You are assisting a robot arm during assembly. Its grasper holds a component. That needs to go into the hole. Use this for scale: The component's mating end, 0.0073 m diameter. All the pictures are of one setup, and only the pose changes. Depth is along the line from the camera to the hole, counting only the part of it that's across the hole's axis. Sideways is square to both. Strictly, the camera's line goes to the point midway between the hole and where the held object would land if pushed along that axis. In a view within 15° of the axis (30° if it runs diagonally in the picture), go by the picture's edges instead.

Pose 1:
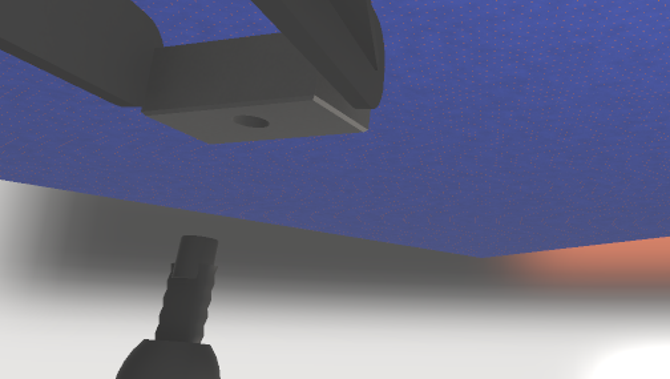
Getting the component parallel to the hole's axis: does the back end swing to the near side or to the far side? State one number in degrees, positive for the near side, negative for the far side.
1.1
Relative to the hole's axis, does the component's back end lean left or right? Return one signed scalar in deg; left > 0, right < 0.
2.1
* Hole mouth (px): [250, 121]

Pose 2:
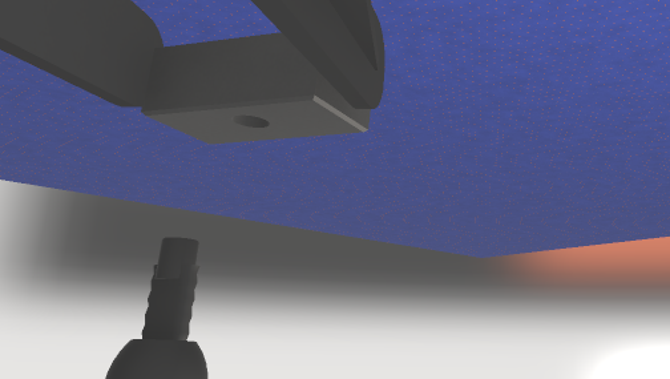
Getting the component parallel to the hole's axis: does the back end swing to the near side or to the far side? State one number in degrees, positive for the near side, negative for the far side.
0.6
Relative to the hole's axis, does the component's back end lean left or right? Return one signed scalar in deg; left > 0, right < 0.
-1.0
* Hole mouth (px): [250, 121]

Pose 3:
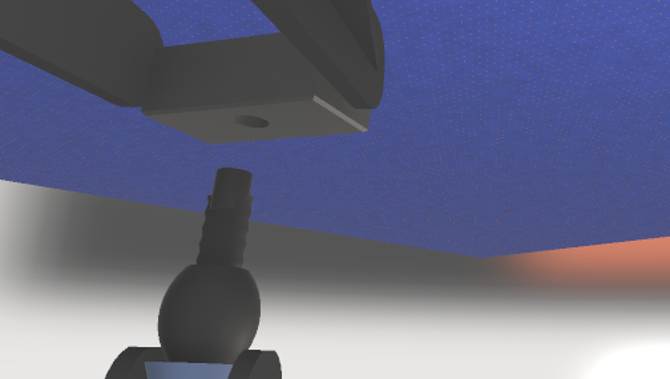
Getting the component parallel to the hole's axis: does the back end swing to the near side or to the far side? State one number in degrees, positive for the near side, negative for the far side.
0.0
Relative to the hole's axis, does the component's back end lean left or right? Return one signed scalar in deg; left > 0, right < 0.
0.0
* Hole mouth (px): [250, 121]

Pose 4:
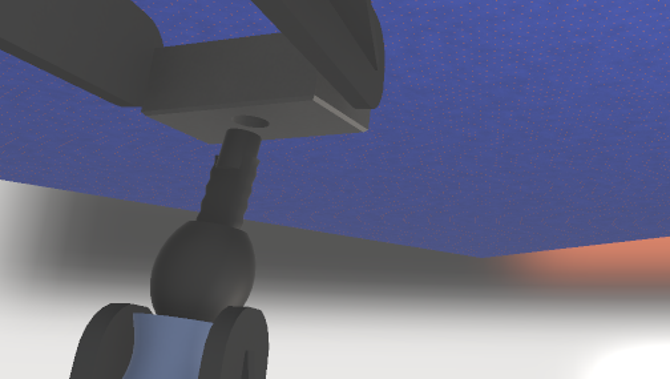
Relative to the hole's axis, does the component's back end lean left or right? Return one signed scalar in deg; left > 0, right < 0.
5.7
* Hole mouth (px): [250, 121]

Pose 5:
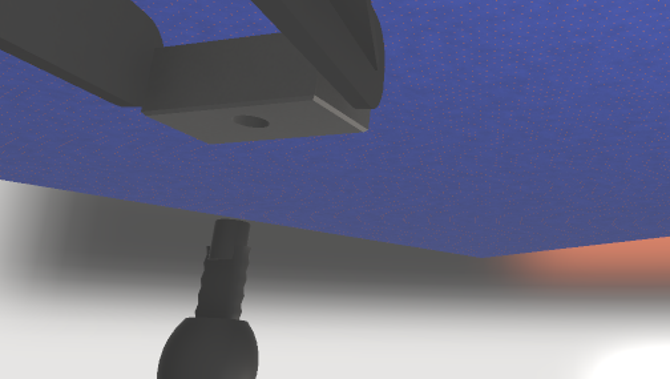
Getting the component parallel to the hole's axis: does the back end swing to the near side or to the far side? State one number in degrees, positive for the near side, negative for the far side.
0.0
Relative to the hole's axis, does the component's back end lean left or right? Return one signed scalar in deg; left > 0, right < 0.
0.0
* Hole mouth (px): [250, 121]

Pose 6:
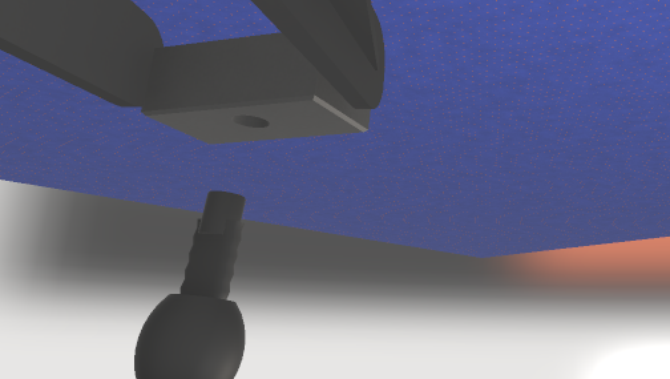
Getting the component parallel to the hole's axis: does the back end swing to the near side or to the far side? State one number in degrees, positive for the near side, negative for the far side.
1.6
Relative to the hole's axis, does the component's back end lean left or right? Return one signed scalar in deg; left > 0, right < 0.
3.2
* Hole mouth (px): [250, 121]

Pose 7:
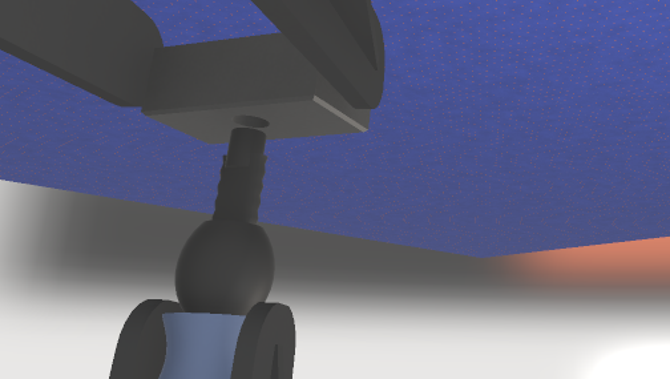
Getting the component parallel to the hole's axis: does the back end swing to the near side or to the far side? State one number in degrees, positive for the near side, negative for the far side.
0.0
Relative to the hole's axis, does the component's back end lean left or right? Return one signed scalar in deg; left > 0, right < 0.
0.0
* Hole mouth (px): [250, 121]

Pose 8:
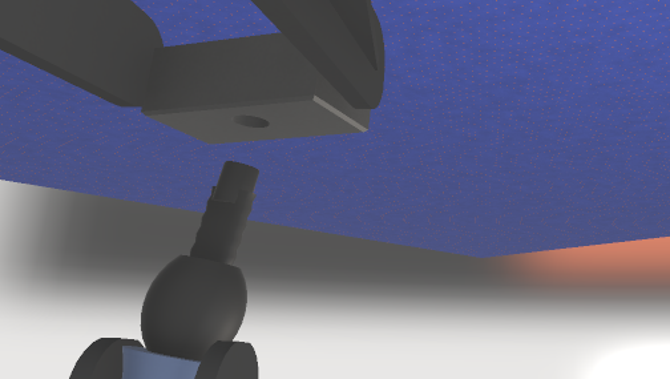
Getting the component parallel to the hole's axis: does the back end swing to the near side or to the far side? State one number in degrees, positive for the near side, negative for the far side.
4.4
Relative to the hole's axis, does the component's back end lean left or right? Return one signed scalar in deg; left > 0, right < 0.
8.2
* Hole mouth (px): [250, 121]
